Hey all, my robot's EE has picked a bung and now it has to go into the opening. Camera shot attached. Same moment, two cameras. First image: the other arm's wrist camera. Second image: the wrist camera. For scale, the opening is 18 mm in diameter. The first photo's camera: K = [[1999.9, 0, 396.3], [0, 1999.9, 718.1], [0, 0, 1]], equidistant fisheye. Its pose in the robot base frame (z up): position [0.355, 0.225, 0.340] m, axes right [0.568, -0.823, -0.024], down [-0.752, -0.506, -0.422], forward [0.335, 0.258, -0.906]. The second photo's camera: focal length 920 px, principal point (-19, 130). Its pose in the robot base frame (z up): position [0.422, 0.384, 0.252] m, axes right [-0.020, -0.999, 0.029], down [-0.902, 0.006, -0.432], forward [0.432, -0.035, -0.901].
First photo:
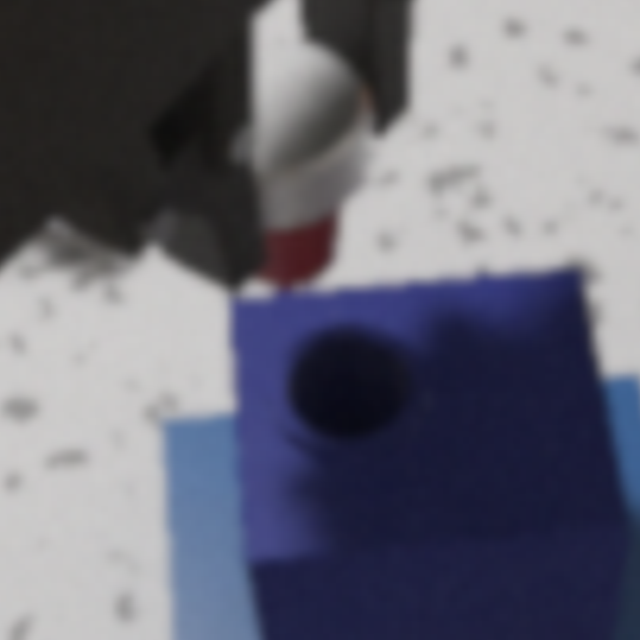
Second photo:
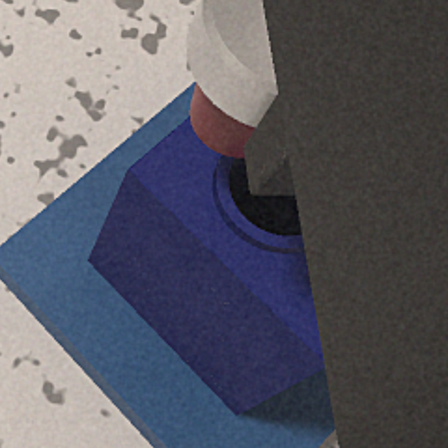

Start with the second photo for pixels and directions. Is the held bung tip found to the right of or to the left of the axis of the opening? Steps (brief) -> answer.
Tip at (233, 117), opening at (280, 186)
Gap along the axis ≈ 17.7 mm
Pushed straight in, it lands at (205, 162)
Its miss has a component of 71.3 px to the left
Scale that way ≈ 5.68 px/mm
Offset = 71.3 / 5.68 = 12.6 mm
So: left

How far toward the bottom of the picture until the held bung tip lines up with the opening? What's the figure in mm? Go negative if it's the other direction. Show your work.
Tip at (233, 117), opening at (280, 186)
Gap along the axis ≈ 17.7 mm
Pushed straight in, it lands at (205, 162)
Its miss has a component of 24.1 px toward the top of the picture
Scale that way ≈ 5.33 px/mm
Offset = 24.1 / 5.33 = 4.5 mm
So: +4.5

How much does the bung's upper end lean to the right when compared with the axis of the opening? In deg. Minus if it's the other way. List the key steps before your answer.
Tip at (233, 117)
10 mm back along its center line: (252, 87)
If it were straight, that would be at (252, 87)
The difference has a component of 0.0 px to the left
At about 6.68 px/mm, that's 0.0 / 6.68 = 0.0 mm
Its upper end leans asin(0.0 / 10) = 0° that way
So: 0
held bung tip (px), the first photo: (288, 250)
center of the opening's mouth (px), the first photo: (348, 386)
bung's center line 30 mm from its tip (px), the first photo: (272, 104)
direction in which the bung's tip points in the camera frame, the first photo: [0.02, 0.42, 0.91]
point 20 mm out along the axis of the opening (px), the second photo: (322, 137)
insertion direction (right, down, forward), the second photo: [-0.03, 0.43, 0.90]
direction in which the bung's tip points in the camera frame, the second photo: [-0.03, 0.43, 0.90]
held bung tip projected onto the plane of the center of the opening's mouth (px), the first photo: (297, 325)
